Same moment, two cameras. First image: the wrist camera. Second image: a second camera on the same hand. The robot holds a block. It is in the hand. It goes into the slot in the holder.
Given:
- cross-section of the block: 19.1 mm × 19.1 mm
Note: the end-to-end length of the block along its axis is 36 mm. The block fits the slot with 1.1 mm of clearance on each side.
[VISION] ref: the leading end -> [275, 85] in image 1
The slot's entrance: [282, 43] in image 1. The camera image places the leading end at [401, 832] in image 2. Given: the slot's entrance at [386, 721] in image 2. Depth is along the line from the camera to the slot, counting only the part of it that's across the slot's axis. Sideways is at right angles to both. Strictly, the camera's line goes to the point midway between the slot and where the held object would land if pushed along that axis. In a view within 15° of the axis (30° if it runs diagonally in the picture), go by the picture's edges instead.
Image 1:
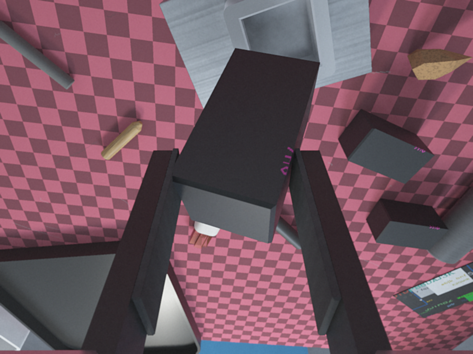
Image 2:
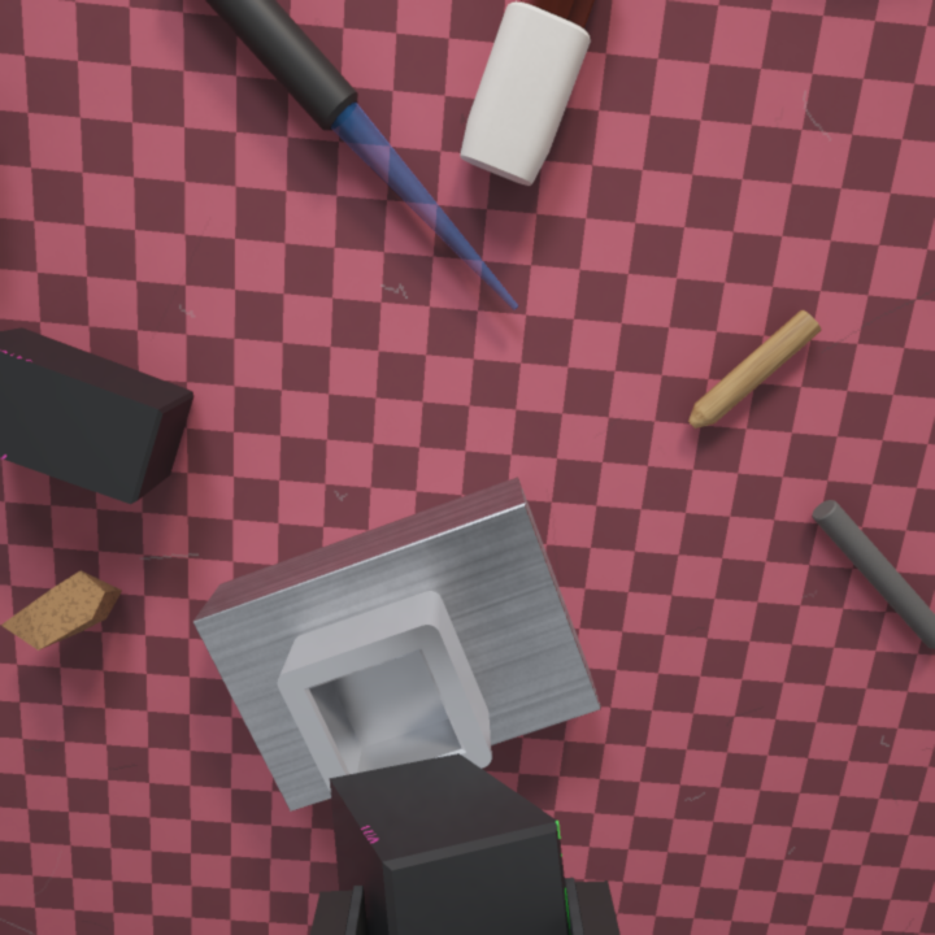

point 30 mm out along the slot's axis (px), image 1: [296, 78]
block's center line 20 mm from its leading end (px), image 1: [250, 149]
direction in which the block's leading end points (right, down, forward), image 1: [0.33, -0.83, 0.46]
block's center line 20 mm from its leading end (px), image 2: [440, 883]
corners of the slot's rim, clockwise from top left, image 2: [308, 690], [419, 652], [462, 750], [354, 786]
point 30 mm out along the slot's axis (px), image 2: [367, 839]
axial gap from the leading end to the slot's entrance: 30.8 mm
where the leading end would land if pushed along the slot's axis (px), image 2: [413, 712]
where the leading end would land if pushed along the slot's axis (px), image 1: [266, 48]
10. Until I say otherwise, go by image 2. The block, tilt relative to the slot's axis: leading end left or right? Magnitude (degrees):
15 deg left
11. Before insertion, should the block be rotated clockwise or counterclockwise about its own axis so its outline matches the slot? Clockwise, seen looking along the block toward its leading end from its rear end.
counterclockwise
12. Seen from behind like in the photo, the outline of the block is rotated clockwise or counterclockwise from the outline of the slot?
clockwise
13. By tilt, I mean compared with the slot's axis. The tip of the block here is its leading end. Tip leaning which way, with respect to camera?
Away from the camera.
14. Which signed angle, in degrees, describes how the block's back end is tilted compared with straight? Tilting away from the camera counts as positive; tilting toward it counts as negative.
-25°
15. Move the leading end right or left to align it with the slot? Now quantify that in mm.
4.7 mm left
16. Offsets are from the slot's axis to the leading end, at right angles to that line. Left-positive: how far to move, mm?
4.7 mm
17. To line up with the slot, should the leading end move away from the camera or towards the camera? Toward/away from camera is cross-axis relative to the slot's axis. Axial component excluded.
away
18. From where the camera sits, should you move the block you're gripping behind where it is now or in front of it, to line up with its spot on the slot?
Behind
